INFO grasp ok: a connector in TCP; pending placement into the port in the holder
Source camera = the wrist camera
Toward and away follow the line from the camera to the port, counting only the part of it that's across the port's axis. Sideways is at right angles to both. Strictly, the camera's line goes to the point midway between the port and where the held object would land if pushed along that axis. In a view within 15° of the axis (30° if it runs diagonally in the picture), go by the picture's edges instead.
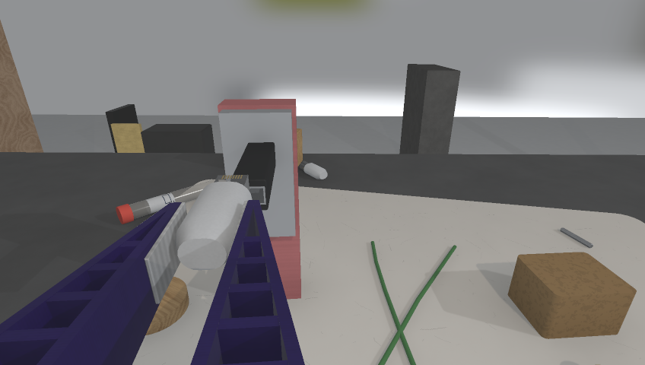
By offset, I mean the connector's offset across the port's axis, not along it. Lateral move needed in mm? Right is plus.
7 mm

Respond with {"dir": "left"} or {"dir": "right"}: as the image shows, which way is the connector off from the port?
{"dir": "left"}

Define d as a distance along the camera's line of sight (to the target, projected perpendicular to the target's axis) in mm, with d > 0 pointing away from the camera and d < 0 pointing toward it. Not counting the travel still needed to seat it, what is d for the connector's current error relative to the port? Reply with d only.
-5

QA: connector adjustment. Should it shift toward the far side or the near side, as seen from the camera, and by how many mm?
Far side, 5 mm
